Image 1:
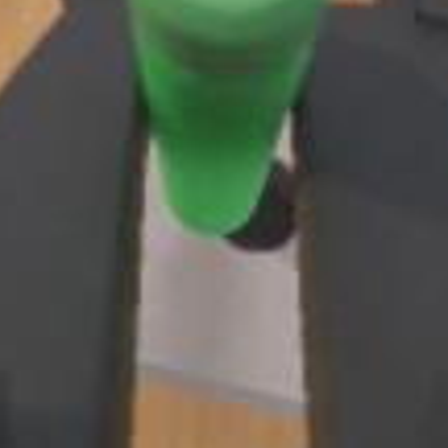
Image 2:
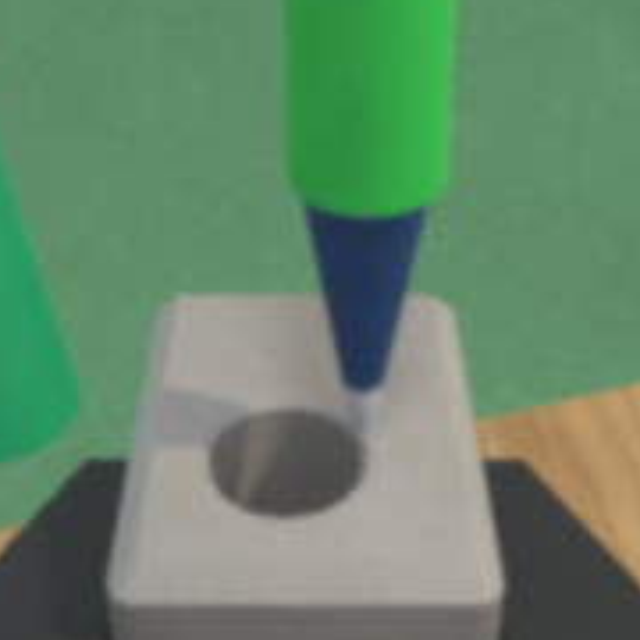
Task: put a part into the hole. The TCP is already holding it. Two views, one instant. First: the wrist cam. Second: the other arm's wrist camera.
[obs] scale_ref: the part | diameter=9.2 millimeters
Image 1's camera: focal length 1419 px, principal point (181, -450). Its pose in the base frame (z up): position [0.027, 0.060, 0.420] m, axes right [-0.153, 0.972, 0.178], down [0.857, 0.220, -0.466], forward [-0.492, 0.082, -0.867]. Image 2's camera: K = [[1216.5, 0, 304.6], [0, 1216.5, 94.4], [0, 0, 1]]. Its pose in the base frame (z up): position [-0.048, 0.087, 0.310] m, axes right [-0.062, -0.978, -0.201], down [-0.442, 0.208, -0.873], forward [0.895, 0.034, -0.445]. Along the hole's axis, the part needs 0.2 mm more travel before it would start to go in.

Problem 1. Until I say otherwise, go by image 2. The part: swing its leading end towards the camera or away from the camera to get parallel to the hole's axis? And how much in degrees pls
towards, 1°
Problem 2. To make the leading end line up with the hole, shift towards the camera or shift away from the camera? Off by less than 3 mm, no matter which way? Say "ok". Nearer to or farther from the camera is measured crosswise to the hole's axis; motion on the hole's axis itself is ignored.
ok
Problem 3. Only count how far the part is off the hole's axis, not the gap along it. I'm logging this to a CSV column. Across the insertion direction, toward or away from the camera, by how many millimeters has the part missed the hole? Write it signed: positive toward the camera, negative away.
-1.4
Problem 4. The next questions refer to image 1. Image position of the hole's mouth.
(257, 202)
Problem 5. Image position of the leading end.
(210, 204)
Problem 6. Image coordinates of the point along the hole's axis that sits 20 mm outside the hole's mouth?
(262, 183)
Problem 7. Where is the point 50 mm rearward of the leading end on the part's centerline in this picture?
(215, 137)
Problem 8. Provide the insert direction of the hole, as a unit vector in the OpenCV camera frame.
[0.02, 0.49, 0.87]
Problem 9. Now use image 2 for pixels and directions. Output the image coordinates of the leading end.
(361, 438)
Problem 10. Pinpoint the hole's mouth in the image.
(285, 454)
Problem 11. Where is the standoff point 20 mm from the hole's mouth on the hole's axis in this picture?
(282, 178)
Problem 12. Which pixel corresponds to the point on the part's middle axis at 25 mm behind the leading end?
(366, 88)
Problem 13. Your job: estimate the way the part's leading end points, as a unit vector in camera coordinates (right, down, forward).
[0.01, 0.89, 0.45]
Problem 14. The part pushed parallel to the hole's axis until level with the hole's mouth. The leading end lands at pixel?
(361, 440)
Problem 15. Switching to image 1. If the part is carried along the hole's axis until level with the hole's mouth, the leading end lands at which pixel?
(210, 204)
